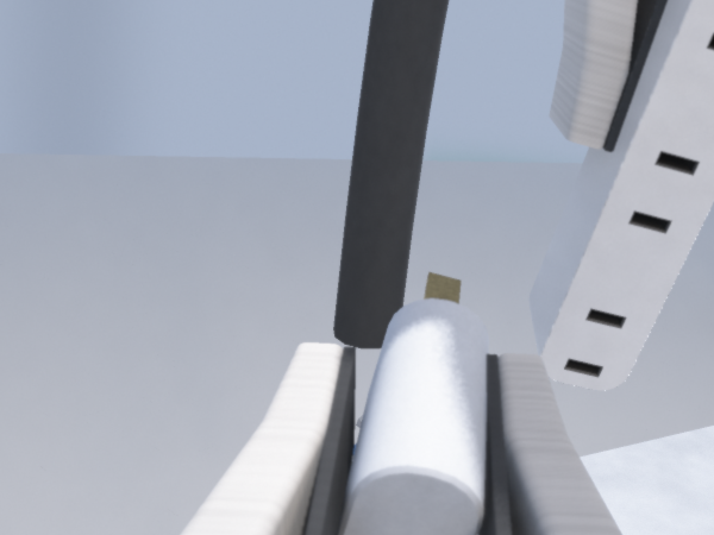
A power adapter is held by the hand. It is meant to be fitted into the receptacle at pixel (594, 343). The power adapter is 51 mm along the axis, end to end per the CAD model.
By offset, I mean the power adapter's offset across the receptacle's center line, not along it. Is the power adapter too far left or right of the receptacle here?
left
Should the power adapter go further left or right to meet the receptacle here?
right
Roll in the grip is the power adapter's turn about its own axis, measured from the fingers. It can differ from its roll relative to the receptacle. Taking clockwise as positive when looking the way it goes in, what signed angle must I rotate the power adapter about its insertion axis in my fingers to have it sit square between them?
-12°
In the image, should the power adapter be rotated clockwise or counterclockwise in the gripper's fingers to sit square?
counterclockwise
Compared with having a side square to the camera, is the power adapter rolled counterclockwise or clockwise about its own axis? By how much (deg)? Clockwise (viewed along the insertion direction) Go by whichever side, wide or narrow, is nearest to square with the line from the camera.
Clockwise, 9°
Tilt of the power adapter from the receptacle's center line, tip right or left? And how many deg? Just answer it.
Right, 5°
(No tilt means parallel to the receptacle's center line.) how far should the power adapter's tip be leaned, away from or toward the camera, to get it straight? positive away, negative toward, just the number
+2°
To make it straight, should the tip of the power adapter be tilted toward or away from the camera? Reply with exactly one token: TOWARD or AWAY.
AWAY
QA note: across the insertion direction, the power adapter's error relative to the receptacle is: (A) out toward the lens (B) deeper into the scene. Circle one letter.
A
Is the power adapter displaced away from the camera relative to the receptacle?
No
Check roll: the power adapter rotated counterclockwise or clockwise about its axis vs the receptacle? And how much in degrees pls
Counterclockwise, 1°
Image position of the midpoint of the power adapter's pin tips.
[435, 303]
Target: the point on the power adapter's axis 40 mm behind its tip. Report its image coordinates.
[411, 479]
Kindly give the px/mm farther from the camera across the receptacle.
4.0
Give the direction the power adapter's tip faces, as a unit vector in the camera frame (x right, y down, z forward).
[0.06, -0.43, 0.90]
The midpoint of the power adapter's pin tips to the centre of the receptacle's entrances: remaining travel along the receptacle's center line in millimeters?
2.1 mm
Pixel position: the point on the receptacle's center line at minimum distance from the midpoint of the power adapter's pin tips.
[596, 350]
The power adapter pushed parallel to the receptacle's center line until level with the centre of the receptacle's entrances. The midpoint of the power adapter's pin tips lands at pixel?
[435, 297]
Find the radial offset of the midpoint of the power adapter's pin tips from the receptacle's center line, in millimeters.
34.0 mm
